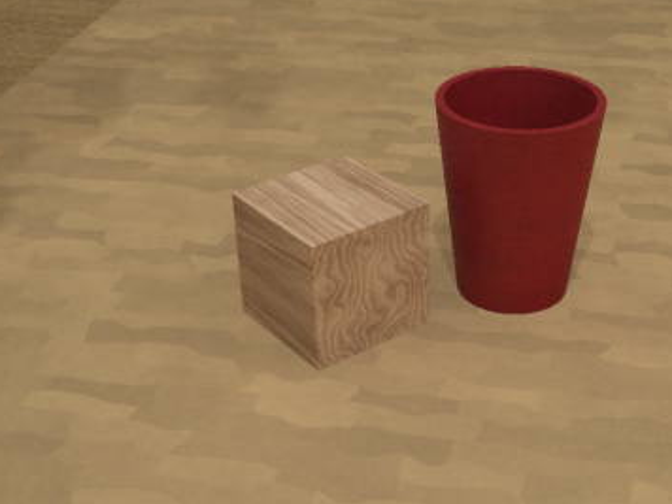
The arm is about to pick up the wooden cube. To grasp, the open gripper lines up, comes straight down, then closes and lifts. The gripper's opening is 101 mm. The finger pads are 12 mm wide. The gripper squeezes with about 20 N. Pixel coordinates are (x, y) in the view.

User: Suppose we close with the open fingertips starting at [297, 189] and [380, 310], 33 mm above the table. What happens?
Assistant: It's held firmly, and lifts cleanly.
